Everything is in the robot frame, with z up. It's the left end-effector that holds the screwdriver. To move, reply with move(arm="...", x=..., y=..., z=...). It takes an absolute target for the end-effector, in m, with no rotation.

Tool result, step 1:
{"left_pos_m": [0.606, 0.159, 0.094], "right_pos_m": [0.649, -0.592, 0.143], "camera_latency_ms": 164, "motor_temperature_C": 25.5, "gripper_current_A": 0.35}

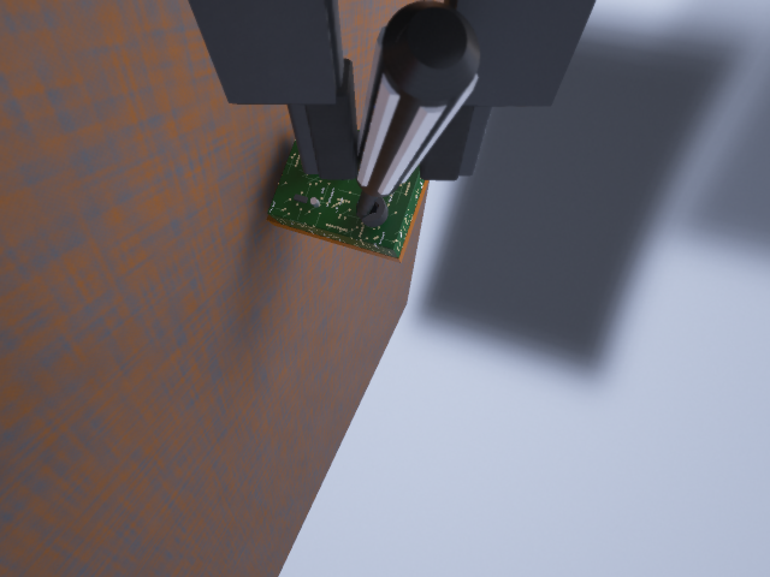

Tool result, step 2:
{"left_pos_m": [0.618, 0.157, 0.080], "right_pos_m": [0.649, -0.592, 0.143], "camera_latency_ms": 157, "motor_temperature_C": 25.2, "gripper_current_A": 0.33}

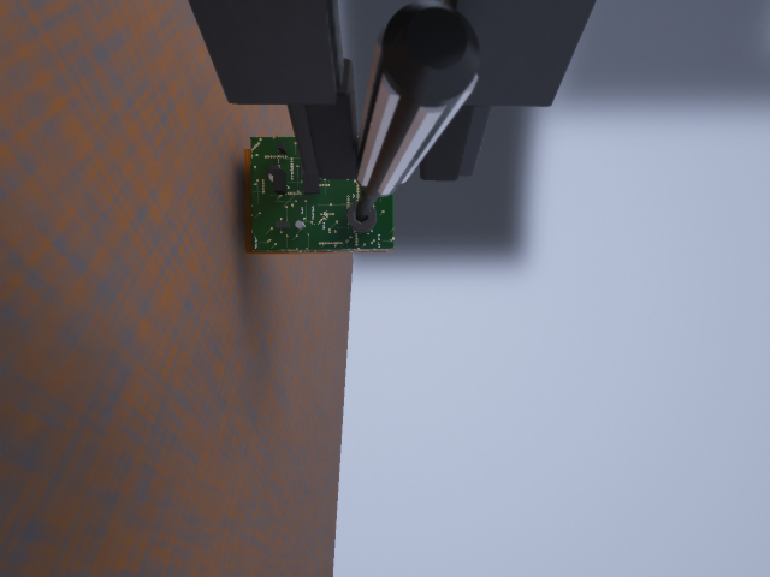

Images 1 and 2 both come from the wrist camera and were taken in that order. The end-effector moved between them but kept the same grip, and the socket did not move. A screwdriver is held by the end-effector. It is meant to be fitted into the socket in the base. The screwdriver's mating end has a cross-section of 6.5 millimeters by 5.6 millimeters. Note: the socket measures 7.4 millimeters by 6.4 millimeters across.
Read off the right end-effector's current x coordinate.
0.649 m

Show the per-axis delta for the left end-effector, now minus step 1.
[0.012, -0.002, -0.014]
